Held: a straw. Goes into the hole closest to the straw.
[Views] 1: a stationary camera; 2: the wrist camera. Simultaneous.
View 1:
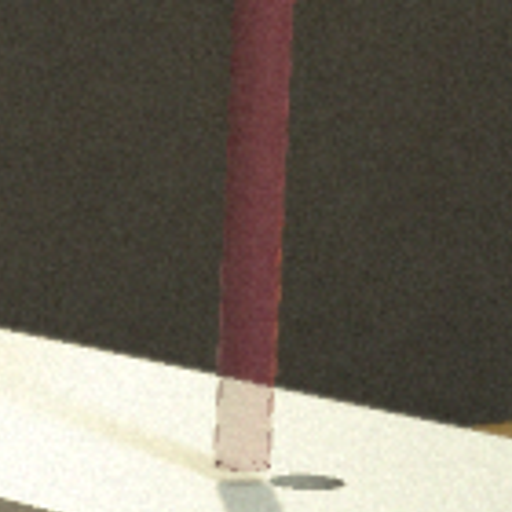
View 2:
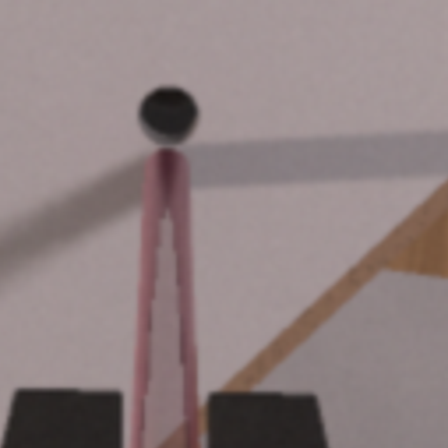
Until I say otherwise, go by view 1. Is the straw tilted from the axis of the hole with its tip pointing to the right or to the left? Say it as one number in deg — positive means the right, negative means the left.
0
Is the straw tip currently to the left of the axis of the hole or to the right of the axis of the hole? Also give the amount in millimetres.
left, 5.0 mm
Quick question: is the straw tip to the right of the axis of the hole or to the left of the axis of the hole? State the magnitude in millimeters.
left, 5.0 mm
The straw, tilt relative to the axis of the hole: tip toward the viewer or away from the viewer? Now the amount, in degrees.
0°
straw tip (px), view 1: (241, 465)
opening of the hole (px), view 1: (307, 482)
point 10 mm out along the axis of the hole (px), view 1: (313, 351)
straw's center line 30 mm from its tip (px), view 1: (260, 64)
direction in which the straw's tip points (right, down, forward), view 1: [-0.03, 0.95, 0.31]
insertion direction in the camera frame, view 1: [-0.03, 0.95, 0.31]
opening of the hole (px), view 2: (168, 116)
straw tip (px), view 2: (167, 170)
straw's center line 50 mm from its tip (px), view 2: (165, 333)
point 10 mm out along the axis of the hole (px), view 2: (168, 139)
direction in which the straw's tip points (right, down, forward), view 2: [0.03, -0.07, 1.00]
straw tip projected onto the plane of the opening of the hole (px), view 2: (167, 167)
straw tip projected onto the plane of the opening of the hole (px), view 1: (241, 479)
